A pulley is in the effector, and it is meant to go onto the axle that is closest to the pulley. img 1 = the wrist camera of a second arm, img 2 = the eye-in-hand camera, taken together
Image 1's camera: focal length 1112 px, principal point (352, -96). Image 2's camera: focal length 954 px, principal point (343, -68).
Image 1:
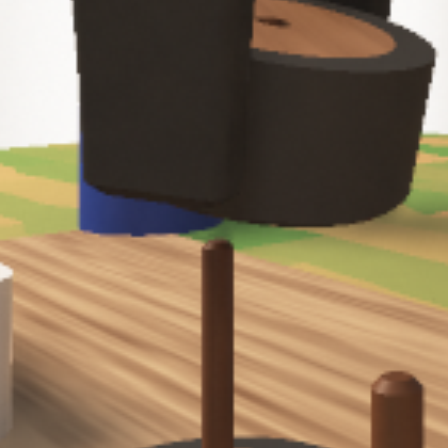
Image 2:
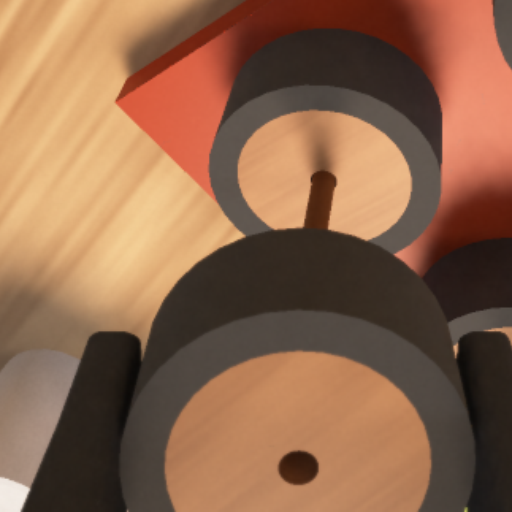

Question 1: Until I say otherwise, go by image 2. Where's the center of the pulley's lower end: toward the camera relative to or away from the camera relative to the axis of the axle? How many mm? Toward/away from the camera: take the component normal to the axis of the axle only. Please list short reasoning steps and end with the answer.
Image 2: leading end at (300, 363), axle at (298, 326)
Image 1: leading end at (249, 161), axle at (217, 240)
Let g be the gap along the axis, d the offset away from image 2's camera, and s the offset to the right in image 2
s ≈ 1.2 mm
In image 2 it looks 4.7 mm out along the axis: 0.77 g + 0.64 d = 4.7
In image 1 it looks 4.2 mm across the axis (right is positive): -0.84 d - 0.54 s = 4.2
Solving: g = 10.9 mm, d = -5.8 mm
=> 5.8 mm toward
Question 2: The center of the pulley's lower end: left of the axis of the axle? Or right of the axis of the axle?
right
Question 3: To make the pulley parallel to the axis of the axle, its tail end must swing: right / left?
left
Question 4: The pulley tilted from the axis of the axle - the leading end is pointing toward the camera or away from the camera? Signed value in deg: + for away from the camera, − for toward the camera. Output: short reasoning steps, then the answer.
Leading end at (300, 363)
10 mm back along its center line: (299, 414)
If it were straight, that would be at (289, 428)
The difference has a component of 12.9 px toward the camera
At about 4.92 px/mm, that's 12.9 / 4.92 = 2.6 mm
Its tail end leans asin(2.6 / 10) = 15° that way, so its leading end points away from the camera
=> 15
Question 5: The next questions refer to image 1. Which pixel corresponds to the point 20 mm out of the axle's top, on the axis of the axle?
(217, 91)
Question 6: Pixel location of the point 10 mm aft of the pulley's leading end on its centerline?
(262, 89)
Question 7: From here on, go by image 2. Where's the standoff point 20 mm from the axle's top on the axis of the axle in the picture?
(277, 447)
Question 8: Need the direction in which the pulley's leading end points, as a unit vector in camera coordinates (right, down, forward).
[-0.03, -0.22, 0.97]
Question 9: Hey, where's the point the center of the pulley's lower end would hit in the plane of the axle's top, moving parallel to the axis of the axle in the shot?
(310, 302)
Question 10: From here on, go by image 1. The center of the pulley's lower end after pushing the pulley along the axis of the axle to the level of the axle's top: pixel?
(250, 245)
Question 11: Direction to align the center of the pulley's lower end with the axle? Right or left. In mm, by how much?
4.3 mm left
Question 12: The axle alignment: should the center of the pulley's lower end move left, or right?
left
